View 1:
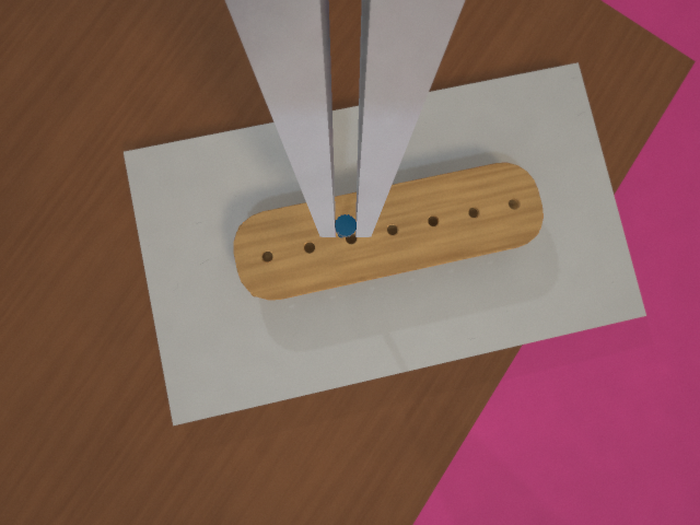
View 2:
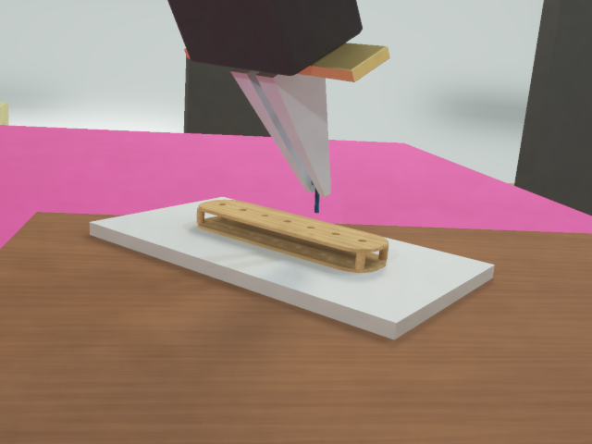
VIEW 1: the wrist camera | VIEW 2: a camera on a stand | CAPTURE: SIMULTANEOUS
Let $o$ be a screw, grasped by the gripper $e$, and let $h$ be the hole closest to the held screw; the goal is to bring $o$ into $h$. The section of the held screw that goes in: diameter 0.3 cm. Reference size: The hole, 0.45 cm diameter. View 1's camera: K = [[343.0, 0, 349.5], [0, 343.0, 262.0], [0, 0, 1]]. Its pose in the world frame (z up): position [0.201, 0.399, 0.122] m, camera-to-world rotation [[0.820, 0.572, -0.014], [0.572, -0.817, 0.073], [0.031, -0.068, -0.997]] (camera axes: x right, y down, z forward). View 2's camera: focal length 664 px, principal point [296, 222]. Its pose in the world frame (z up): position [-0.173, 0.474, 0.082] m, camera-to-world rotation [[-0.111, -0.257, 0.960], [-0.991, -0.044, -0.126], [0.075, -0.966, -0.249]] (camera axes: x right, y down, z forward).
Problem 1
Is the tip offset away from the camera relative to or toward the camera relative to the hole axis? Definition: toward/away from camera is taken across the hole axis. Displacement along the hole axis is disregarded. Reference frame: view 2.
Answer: toward
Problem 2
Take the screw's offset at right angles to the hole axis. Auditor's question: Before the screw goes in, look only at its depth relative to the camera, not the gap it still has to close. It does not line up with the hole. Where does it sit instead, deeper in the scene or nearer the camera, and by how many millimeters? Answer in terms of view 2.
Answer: Nearer the camera, 3.1 mm
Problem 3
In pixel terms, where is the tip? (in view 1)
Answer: [341, 234]
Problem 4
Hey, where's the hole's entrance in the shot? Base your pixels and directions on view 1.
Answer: [351, 238]
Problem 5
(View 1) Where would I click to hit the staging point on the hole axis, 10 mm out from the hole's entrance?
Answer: [352, 234]
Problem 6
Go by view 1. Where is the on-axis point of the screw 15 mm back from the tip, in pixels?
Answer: [344, 227]
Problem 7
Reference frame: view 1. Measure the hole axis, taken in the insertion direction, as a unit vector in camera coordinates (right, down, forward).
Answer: [-0.03, 0.07, 1.00]
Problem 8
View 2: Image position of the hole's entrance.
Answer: [310, 227]
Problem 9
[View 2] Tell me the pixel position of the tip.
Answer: [316, 212]
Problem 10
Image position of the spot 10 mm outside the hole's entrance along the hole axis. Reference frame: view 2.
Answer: [312, 210]
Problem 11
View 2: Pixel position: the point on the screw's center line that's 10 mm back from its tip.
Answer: [317, 195]
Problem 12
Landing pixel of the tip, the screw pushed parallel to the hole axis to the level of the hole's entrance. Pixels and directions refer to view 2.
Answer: [315, 229]
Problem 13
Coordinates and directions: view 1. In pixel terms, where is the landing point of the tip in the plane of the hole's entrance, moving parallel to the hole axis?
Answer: [341, 237]
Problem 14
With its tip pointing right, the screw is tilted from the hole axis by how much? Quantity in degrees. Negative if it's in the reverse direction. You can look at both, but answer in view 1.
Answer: -4.0
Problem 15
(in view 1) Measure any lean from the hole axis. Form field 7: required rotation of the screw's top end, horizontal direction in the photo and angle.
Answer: Left, 4.0°
